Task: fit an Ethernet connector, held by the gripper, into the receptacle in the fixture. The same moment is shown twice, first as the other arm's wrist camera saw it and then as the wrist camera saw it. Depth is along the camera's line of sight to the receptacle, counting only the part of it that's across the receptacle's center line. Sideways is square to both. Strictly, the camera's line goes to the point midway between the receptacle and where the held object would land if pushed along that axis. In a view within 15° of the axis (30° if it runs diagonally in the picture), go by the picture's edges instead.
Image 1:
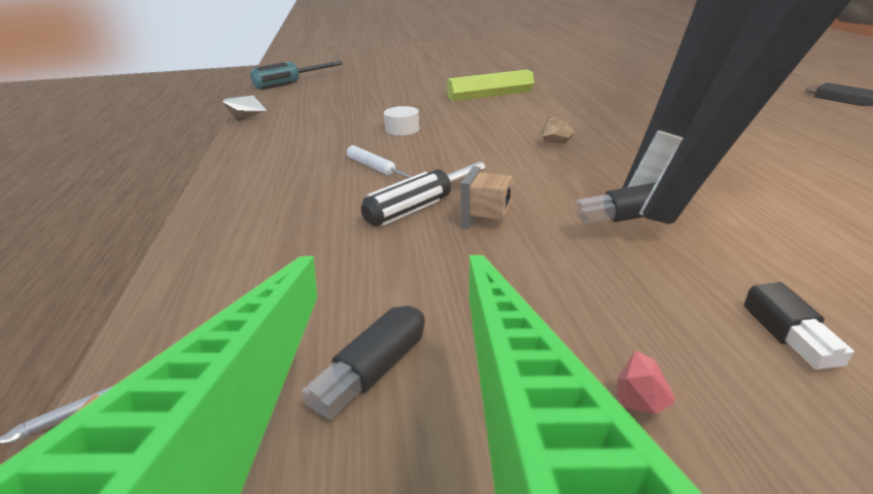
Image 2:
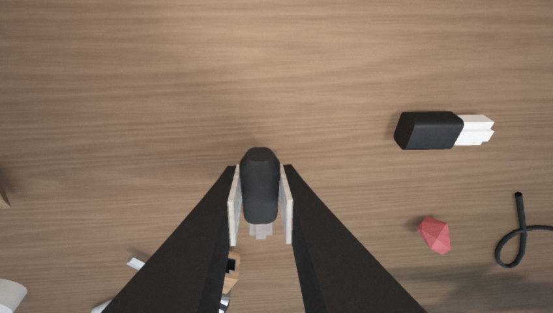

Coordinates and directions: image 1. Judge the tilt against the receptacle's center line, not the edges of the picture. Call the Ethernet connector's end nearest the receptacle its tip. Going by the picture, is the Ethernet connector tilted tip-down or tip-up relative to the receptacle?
tip-down

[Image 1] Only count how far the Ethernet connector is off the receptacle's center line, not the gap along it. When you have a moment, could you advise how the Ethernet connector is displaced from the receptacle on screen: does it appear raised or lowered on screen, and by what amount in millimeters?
Lowered, 3 mm

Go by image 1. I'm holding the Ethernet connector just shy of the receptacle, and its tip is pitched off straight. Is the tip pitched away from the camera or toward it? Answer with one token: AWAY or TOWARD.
TOWARD

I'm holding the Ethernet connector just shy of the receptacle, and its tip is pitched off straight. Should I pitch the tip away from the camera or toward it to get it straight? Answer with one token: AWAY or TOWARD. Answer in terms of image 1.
AWAY

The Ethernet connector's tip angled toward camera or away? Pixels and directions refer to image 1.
toward

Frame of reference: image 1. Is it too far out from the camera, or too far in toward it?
Too far in toward the camera, 5 mm.

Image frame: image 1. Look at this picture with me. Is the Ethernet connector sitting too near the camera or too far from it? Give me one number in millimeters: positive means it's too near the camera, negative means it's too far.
+5 mm

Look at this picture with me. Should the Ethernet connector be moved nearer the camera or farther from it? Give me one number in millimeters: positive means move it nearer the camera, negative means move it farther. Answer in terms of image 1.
-5 mm
